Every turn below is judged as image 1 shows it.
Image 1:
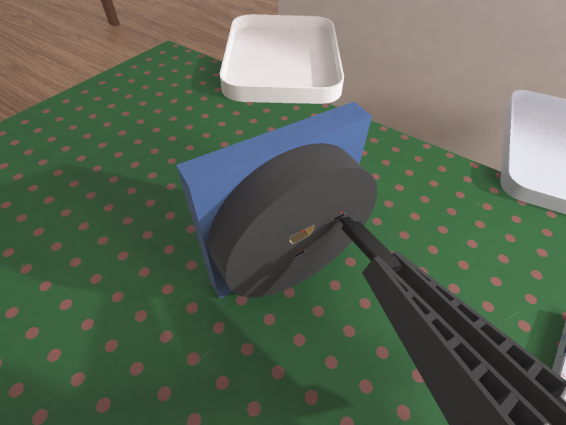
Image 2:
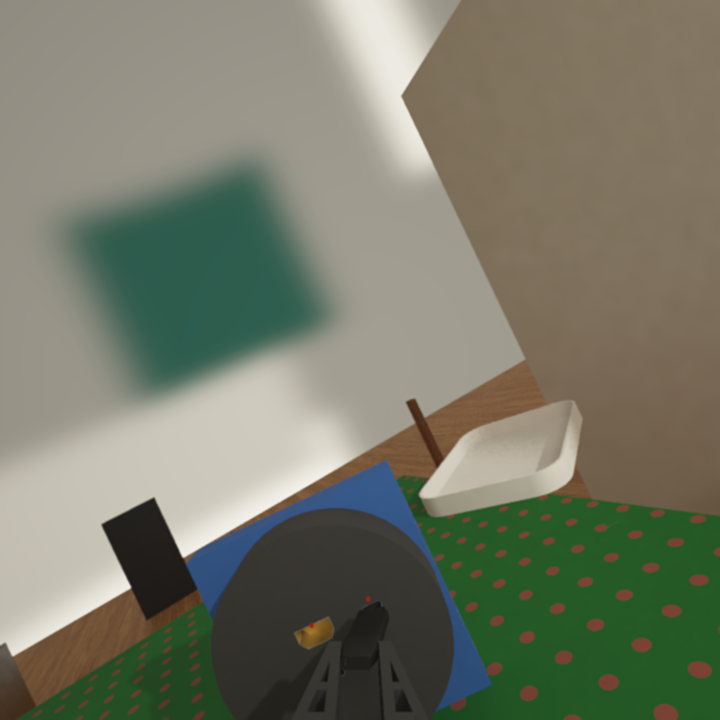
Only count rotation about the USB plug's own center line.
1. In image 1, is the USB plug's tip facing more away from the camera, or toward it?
away
